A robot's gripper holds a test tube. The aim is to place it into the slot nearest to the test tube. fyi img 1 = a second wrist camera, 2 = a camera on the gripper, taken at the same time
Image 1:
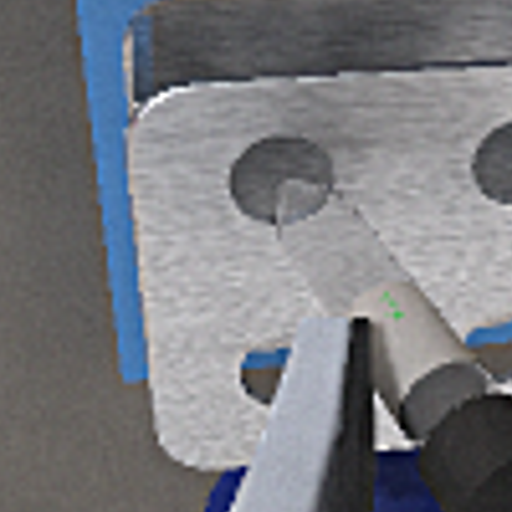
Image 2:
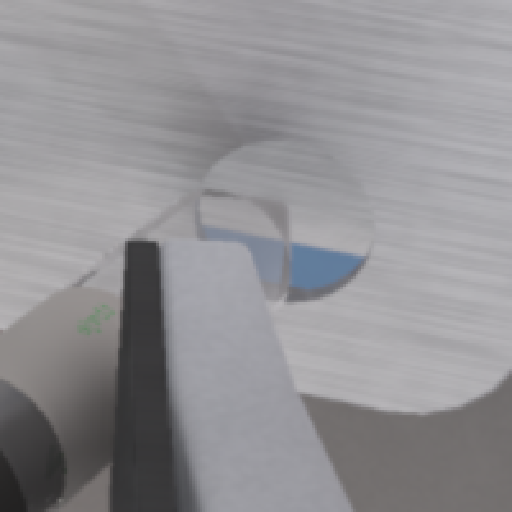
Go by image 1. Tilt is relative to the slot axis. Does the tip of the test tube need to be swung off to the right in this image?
Yes.
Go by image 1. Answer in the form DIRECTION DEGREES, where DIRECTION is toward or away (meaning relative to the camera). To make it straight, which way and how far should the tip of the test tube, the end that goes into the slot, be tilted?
away 3
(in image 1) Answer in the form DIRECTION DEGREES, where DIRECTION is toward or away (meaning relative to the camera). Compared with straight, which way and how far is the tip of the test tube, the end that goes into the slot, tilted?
toward 3
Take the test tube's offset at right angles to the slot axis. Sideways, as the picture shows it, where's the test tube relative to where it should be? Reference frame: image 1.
Too far right
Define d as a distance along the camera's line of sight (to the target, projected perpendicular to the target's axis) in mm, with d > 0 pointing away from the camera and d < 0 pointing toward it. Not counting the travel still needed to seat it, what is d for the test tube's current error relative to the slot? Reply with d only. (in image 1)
1.0
